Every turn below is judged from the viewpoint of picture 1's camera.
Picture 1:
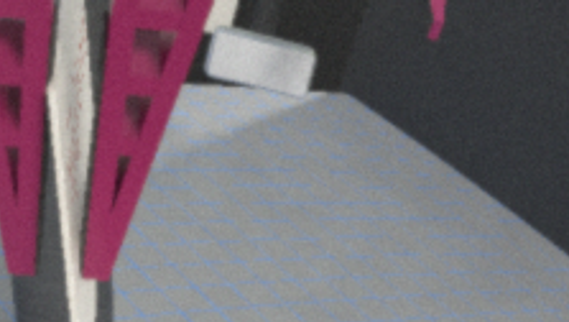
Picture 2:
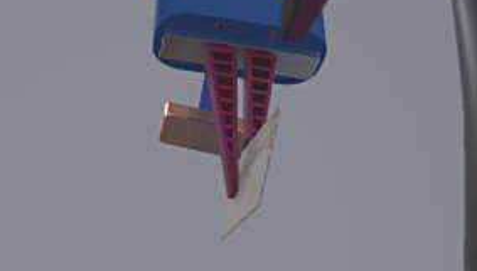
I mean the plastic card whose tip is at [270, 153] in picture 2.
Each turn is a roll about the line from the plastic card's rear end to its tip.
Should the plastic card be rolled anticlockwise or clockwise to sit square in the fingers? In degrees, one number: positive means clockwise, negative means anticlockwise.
9
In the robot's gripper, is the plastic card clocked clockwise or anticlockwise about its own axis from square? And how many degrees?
9° anticlockwise
